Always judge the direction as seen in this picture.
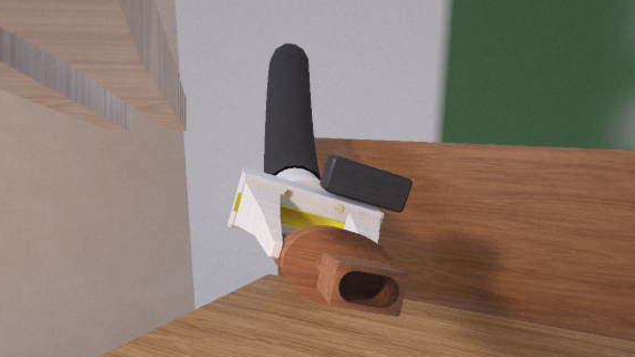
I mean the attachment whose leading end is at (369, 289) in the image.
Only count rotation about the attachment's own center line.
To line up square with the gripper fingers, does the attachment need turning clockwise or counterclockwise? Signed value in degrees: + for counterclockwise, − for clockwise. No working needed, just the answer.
-5
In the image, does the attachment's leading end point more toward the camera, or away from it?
Toward
